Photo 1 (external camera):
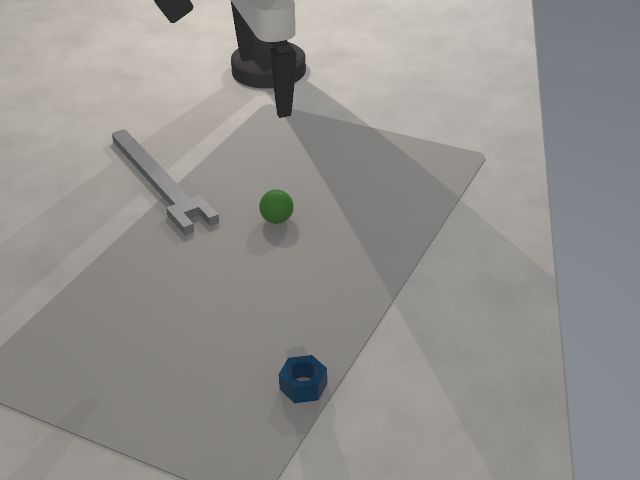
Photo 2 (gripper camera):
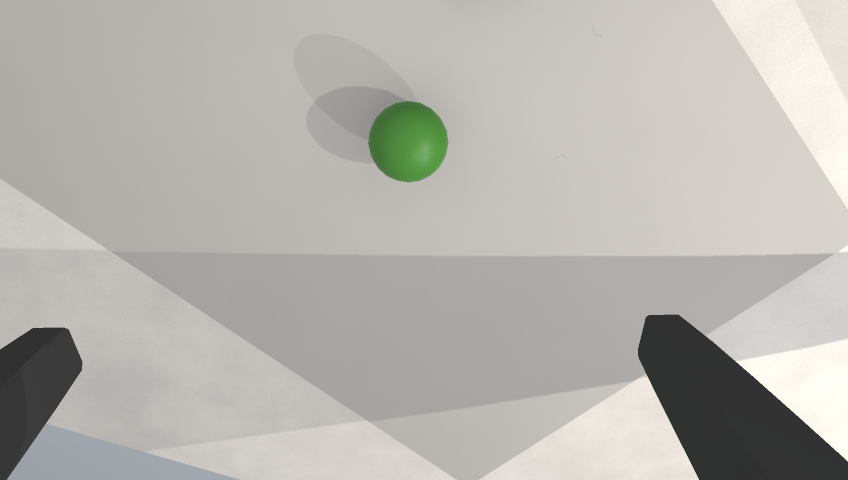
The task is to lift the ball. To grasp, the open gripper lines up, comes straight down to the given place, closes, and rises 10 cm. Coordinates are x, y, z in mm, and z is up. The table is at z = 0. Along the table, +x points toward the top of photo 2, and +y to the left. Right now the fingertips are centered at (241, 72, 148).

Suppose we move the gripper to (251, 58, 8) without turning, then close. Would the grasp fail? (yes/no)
yes
